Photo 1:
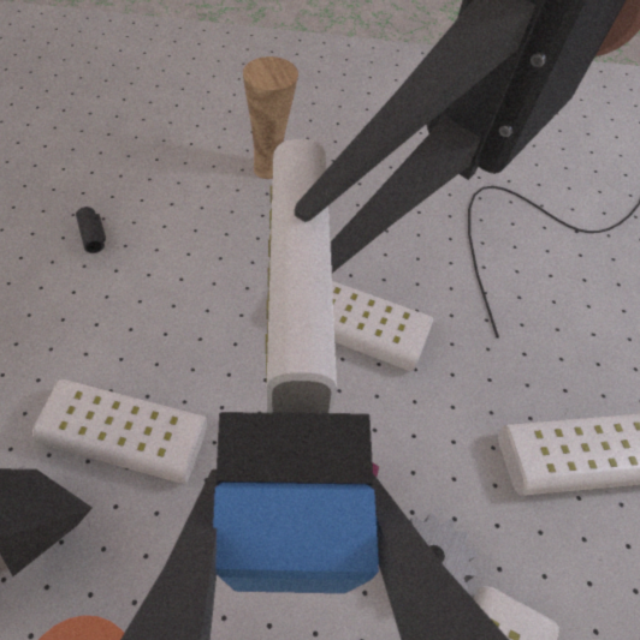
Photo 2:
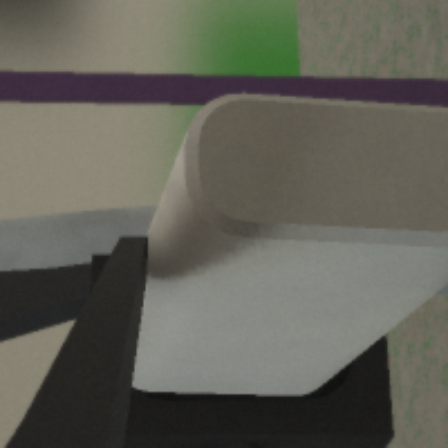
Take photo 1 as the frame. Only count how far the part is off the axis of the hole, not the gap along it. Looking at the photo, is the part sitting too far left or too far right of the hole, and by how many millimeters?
Too far right, 2.3 mm
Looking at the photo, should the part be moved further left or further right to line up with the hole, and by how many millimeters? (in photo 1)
Further left, 2.3 mm
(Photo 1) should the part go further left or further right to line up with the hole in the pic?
further left
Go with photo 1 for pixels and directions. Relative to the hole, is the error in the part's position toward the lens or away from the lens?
Toward the lens
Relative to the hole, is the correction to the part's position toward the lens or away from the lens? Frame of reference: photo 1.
Away from the lens
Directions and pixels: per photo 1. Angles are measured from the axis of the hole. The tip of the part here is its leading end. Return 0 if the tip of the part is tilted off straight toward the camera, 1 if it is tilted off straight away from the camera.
0
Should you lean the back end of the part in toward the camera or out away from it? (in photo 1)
toward
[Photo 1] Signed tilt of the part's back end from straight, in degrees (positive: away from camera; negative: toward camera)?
+11°
